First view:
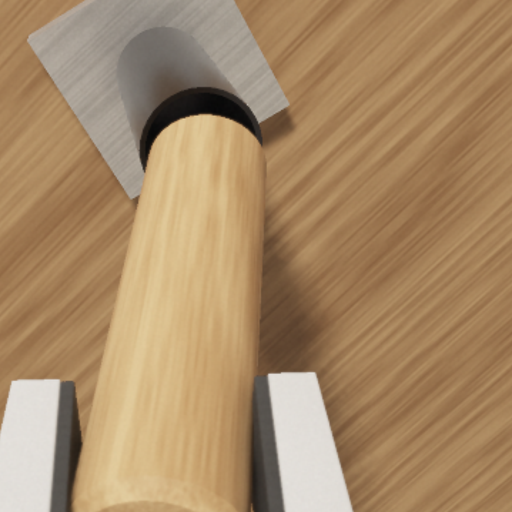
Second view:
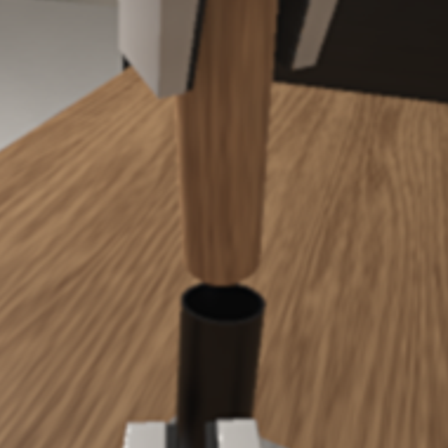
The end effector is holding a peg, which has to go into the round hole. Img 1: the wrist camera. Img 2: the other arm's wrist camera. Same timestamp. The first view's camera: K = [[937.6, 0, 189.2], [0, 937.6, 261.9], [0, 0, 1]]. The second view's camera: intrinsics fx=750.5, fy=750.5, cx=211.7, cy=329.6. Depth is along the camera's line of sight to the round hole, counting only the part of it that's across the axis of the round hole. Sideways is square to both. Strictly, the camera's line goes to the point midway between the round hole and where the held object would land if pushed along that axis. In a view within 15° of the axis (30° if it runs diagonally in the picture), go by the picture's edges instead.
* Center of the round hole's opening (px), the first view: (201, 148)
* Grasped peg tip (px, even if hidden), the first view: (208, 161)
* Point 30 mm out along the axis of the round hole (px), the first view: (226, 197)
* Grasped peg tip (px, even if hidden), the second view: (221, 260)
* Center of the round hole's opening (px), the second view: (223, 301)
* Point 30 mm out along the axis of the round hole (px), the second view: (230, 209)
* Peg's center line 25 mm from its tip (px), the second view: (221, 196)
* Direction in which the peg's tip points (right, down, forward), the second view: [0.01, 0.62, 0.78]
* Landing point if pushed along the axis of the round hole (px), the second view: (218, 299)
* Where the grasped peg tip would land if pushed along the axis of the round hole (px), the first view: (198, 142)
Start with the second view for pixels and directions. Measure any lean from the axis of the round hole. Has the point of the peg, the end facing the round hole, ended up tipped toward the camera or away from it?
Away from it
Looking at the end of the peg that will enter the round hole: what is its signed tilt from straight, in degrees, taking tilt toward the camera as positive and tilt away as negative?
-19°
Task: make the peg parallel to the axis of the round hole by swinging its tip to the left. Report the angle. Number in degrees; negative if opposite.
3
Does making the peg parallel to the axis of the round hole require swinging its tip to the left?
Yes
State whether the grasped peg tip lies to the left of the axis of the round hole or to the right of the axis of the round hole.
Left
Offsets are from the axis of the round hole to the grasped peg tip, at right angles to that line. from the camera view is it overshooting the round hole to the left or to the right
to the left
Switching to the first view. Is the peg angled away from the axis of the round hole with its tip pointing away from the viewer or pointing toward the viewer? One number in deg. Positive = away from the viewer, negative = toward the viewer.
-8
